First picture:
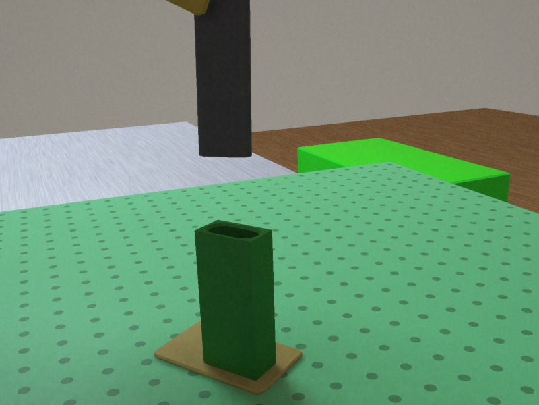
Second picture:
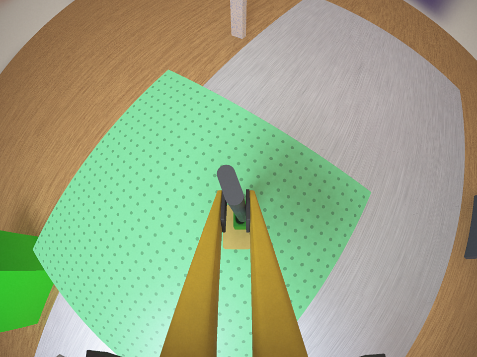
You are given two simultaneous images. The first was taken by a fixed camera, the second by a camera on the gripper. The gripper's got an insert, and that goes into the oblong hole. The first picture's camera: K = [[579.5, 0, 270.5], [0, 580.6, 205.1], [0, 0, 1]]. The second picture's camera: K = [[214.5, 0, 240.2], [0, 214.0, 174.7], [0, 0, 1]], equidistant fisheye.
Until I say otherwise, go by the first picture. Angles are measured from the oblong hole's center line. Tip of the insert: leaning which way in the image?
Left
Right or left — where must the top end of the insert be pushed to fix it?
It must be pushed to the left.
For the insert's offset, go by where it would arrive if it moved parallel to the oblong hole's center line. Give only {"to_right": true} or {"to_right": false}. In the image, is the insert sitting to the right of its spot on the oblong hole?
{"to_right": false}
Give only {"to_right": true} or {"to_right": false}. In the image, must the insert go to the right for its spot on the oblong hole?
{"to_right": true}
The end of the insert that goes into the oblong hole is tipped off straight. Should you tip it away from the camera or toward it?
away
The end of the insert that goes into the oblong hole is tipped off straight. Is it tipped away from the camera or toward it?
toward
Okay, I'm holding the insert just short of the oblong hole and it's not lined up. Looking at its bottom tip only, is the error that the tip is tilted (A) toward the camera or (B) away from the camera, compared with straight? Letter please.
A
